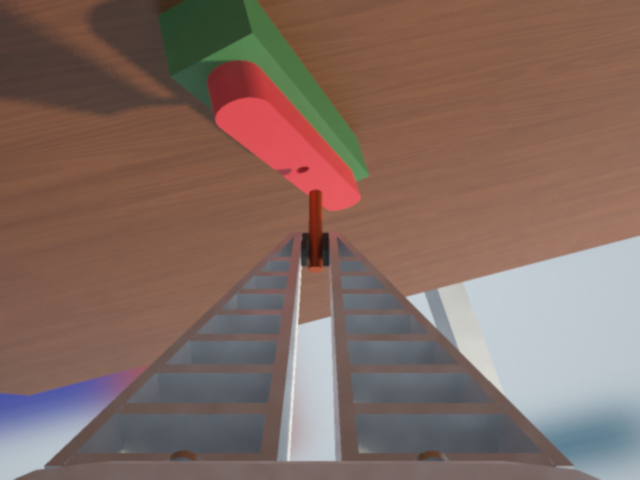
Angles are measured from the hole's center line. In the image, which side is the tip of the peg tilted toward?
Right

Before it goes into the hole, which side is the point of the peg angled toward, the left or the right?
It's angled toward the right.

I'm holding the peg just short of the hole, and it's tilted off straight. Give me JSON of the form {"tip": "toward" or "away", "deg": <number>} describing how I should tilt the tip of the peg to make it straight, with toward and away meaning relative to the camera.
{"tip": "toward", "deg": 9.2}

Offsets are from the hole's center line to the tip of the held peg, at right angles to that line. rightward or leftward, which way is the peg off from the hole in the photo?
rightward

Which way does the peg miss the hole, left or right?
right
